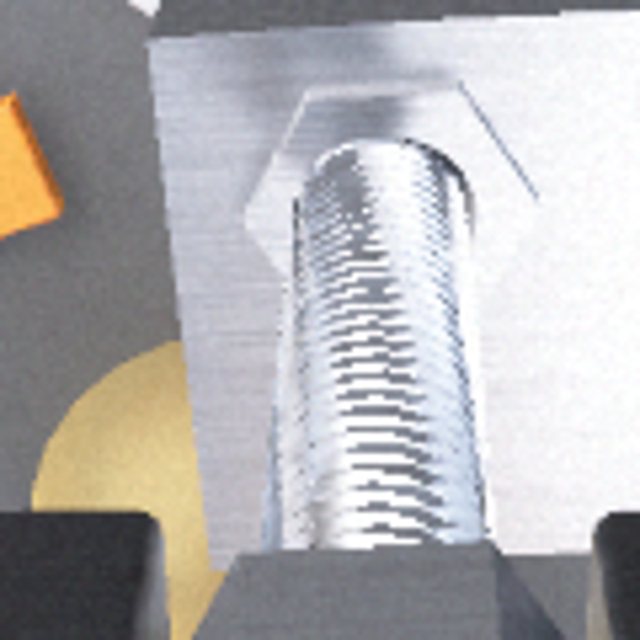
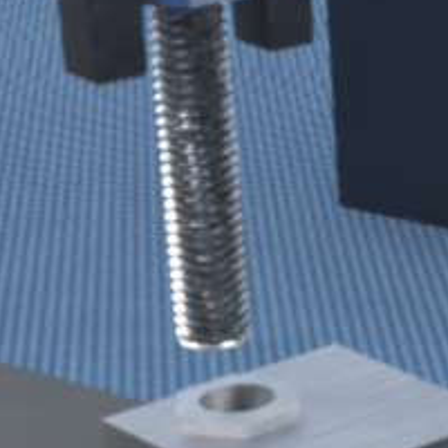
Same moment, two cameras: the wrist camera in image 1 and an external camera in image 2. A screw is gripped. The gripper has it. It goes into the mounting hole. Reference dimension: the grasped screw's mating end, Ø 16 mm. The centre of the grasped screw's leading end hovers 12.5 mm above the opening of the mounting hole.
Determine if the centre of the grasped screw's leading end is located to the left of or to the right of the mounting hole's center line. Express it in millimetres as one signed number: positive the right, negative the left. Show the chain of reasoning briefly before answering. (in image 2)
Tip at [214, 338], mounting hole at [237, 398]
Gap along the axis ≈ 12.5 mm
Pushed straight in, it lands at [218, 392]
Its miss has a component of 18.4 px to the left
Scale that way ≈ 4.74 px/mm
Offset = 18.4 / 4.74 = 3.9 mm
Answer: -3.9
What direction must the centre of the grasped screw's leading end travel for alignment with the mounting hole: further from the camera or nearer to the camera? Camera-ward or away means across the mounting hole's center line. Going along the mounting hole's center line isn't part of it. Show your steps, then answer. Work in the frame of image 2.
Image 2: tip at [214, 338], mounting hole at [237, 398]
Image 1: tip at [378, 215], mounting hole at [392, 216]
Let g be the gap along the axis, d the offset away from image 2's camera, and s the offset to the right in image 2
s ≈ -3.9 mm
In image 2 it looks 13.1 mm out along the axis: 0.93 g + 0.37 d = 13.1
In image 1 it looks -0.1 mm out along the axis: 0.4 g - 0.79 d + 0.46 s = -0.1
Solving: g = 12.4 mm, d = 4.2 mm
Answer: nearer
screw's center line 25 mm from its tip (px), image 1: [378, 338]
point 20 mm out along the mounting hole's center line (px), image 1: [393, 305]
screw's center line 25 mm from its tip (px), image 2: [205, 227]
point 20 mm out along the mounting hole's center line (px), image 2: [230, 310]
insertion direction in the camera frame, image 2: [0.01, 0.94, 0.34]
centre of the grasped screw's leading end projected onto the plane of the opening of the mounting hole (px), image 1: [378, 163]
